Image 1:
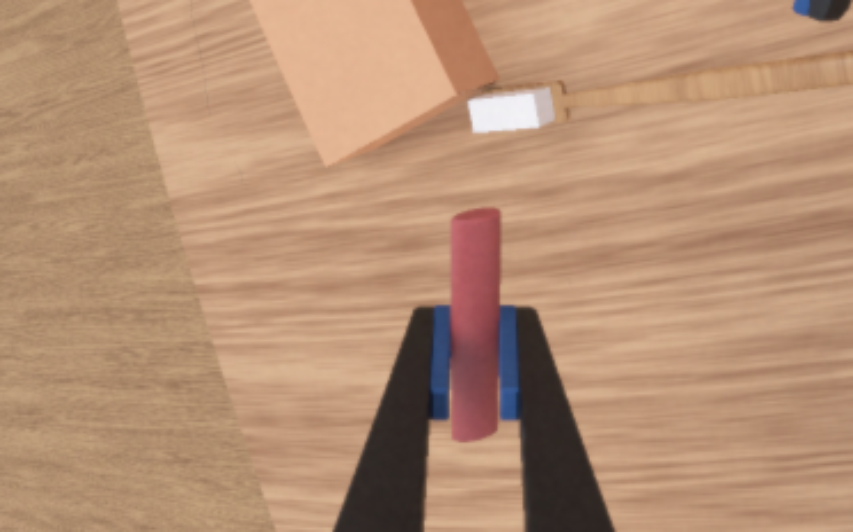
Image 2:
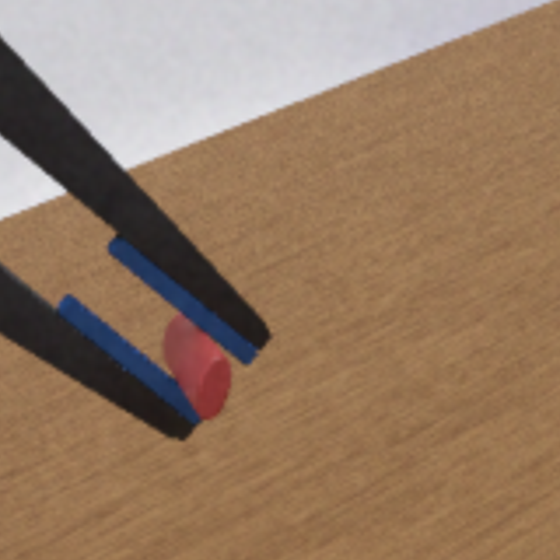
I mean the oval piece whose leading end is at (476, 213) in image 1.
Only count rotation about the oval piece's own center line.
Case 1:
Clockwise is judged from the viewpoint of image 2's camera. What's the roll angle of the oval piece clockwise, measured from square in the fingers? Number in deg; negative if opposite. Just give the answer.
-24.9

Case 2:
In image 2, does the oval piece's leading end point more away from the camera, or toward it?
Toward

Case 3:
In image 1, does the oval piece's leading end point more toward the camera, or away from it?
Toward

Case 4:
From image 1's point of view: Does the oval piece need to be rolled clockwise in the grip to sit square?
Yes

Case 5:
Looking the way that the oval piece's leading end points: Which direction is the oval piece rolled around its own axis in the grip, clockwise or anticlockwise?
Clockwise
